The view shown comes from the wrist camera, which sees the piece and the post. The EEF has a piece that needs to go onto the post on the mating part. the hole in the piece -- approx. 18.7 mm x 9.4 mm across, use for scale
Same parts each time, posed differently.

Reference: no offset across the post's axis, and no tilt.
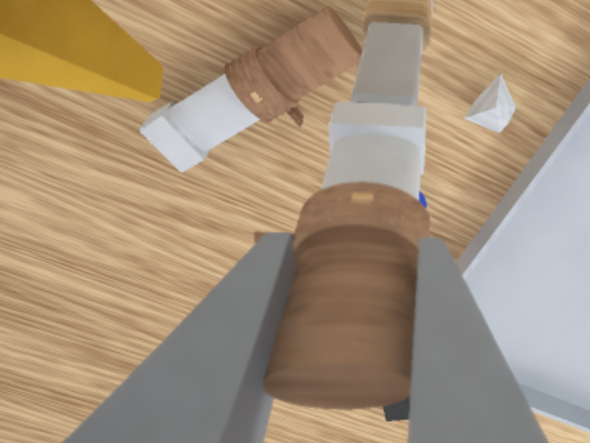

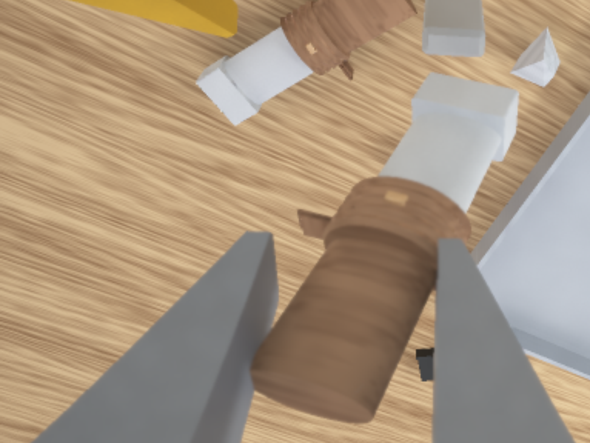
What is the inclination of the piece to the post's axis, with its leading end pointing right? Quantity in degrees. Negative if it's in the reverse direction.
20.0
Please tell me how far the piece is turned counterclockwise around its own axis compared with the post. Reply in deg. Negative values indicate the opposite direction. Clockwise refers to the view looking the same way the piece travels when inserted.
1.3
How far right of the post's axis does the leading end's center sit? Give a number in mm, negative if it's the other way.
4.5
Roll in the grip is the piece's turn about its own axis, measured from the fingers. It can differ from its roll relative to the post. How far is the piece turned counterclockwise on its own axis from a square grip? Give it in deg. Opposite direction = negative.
3.1
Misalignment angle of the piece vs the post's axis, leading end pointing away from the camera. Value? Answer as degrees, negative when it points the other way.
-8.6
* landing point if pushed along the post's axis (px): (470, 55)
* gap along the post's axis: 29.4 mm
